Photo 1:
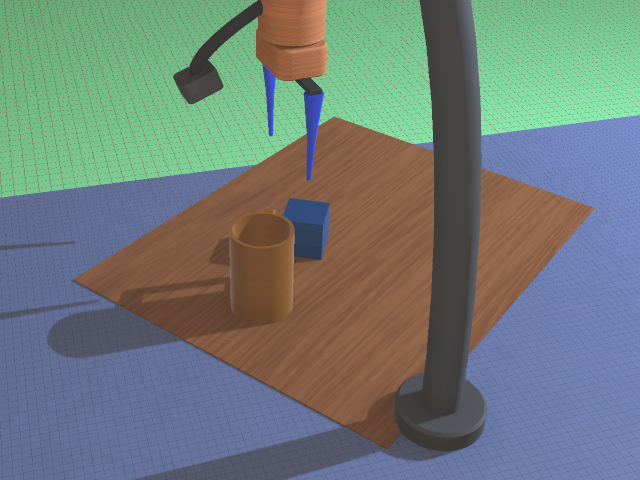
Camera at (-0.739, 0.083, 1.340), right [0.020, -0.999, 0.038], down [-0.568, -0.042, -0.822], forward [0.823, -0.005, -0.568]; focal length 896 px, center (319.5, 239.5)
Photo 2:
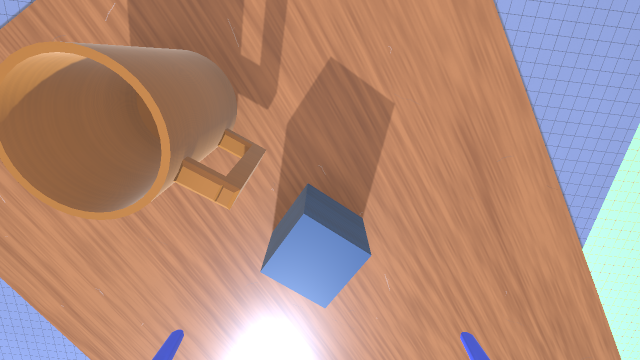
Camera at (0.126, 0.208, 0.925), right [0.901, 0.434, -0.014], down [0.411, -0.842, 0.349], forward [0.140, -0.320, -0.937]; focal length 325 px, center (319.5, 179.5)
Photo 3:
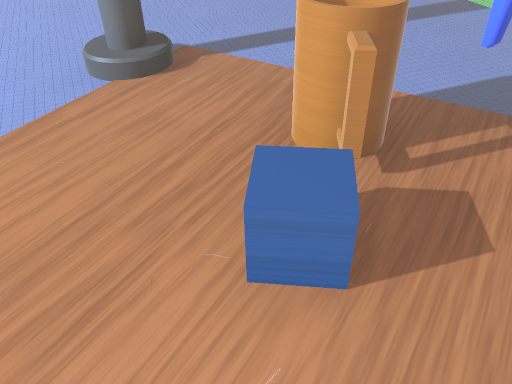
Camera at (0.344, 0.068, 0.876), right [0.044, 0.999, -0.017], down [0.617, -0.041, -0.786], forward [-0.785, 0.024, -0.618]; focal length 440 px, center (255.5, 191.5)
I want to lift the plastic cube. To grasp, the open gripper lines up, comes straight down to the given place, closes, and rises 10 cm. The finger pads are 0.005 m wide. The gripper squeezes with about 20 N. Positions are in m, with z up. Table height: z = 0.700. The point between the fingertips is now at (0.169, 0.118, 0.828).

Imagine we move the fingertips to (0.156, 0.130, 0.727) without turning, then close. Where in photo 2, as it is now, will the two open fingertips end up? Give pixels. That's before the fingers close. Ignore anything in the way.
(233, 193) and (395, 193)

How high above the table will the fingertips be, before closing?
0.027 m

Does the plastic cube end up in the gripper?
No.

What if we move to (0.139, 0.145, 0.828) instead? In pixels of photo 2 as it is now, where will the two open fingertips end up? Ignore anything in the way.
(123, 250) and (431, 251)

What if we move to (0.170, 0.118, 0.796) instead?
(213, 280) and (435, 281)
